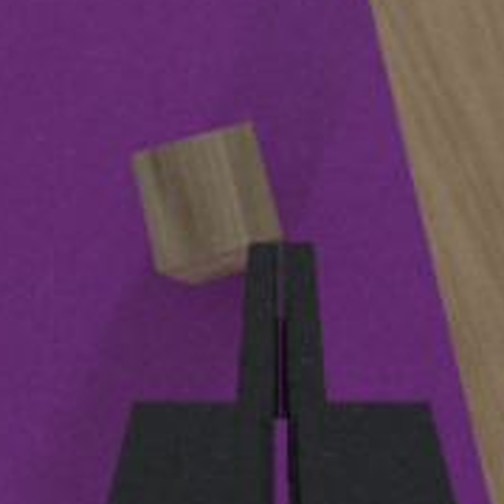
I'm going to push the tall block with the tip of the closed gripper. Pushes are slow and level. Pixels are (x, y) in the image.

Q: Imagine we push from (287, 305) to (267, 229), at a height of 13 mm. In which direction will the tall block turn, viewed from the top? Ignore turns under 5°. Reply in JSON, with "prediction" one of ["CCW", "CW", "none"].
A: {"prediction": "CCW"}
